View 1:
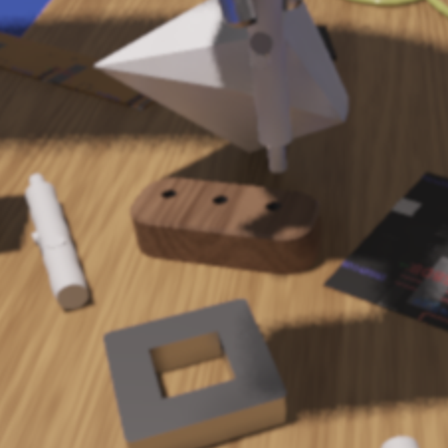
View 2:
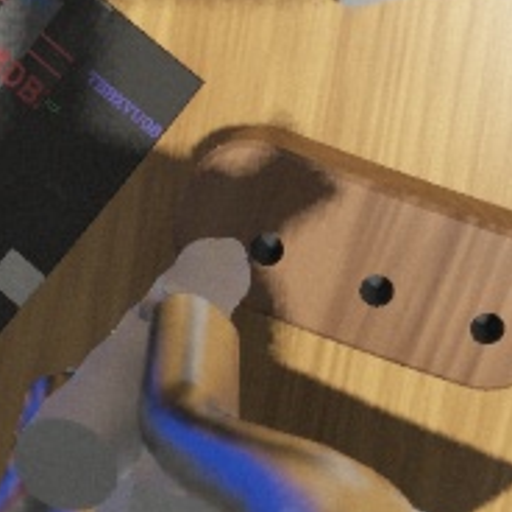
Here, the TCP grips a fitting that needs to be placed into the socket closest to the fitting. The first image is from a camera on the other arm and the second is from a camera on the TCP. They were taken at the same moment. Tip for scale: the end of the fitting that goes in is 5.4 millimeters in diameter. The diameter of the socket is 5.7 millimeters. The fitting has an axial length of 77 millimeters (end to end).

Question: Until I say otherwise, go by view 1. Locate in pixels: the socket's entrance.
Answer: (272, 206)

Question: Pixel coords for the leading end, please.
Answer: (278, 168)

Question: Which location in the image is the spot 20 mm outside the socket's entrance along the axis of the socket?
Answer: (268, 155)

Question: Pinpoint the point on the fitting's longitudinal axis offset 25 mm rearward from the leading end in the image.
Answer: (271, 98)

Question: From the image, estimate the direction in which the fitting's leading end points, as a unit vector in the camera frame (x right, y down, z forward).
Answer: [0.03, 0.76, 0.65]

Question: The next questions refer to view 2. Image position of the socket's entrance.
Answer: (267, 249)

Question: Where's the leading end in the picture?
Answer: (228, 253)

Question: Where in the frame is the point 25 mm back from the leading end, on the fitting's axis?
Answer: (190, 303)

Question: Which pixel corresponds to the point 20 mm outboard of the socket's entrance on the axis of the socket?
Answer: (244, 283)

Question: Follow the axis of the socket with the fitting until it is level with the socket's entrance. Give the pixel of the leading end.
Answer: (249, 226)

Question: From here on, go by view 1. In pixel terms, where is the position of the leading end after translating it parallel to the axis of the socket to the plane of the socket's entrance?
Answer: (282, 211)

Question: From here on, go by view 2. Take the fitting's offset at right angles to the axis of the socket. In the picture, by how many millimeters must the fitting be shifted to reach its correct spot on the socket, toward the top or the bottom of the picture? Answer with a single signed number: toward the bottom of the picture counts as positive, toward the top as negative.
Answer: +4 mm

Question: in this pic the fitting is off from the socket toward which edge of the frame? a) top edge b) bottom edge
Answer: a

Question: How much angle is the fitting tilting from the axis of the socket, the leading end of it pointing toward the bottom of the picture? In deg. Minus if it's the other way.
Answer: -1

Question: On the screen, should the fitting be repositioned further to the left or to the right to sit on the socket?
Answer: It should be repositioned further to the right.

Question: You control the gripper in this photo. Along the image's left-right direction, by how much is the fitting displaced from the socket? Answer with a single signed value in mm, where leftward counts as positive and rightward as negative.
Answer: +3 mm
